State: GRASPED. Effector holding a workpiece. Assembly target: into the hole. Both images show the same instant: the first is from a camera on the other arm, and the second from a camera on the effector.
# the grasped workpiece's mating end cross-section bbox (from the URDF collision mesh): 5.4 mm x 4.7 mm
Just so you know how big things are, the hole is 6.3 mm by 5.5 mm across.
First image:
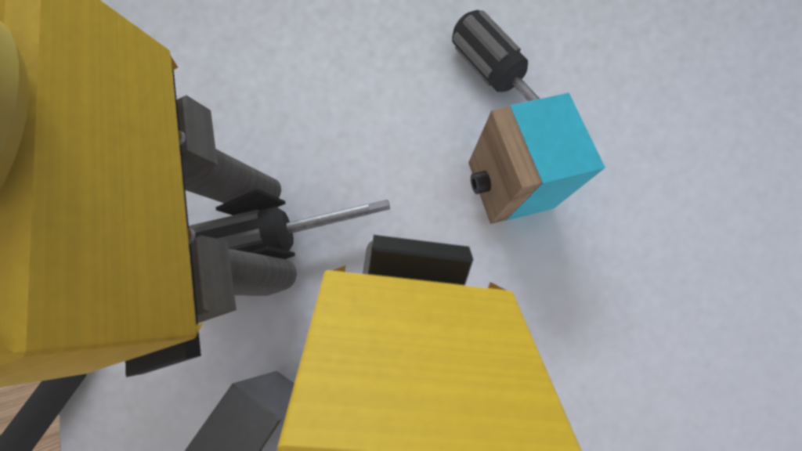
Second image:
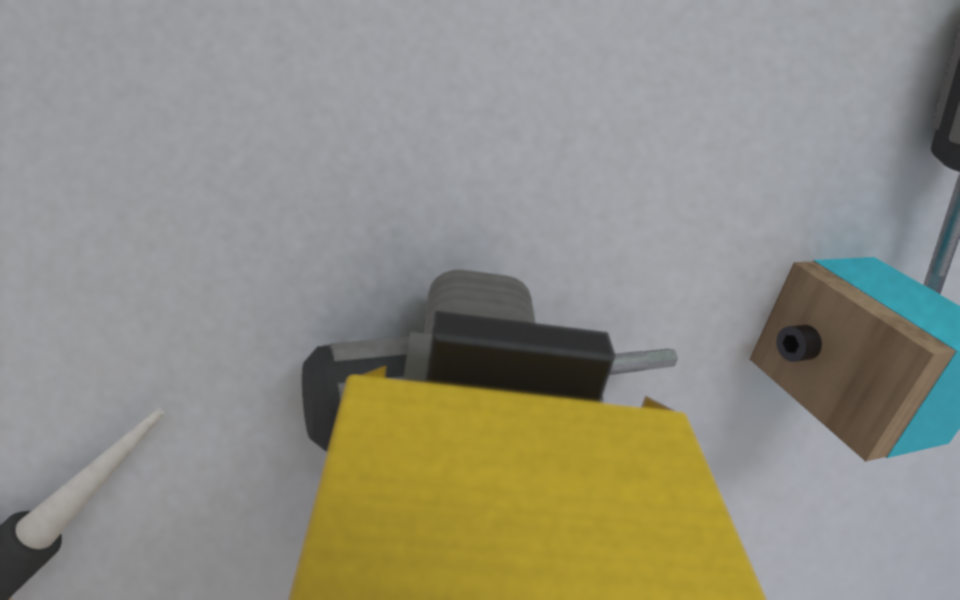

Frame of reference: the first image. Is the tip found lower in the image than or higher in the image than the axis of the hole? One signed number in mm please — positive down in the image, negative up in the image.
-0.1
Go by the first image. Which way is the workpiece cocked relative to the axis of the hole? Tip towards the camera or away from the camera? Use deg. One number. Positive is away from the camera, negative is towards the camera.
0
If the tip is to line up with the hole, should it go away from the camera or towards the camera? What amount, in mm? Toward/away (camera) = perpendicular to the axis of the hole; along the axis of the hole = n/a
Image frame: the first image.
Towards, 0.3 mm
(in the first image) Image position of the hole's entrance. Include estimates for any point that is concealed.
[474, 183]
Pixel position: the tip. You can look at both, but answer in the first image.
[389, 204]
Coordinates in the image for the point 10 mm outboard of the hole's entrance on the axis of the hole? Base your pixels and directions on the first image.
[455, 188]
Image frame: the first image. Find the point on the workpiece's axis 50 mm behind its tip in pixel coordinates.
[286, 228]
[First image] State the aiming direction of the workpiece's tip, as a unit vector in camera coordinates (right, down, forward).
[0.97, -0.24, 0.10]
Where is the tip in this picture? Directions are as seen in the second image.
[672, 357]
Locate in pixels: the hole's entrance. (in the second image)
[790, 344]
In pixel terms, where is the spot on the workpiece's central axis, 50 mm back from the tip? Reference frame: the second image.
[505, 376]
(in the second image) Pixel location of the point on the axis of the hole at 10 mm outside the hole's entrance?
[765, 347]
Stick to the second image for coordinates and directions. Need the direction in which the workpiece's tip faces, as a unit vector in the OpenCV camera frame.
[0.92, -0.06, 0.39]
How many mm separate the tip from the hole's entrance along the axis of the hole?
43.7 mm
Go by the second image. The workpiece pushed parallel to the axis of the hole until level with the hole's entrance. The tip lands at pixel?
[790, 343]
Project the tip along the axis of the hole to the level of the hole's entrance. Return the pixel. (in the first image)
[474, 183]
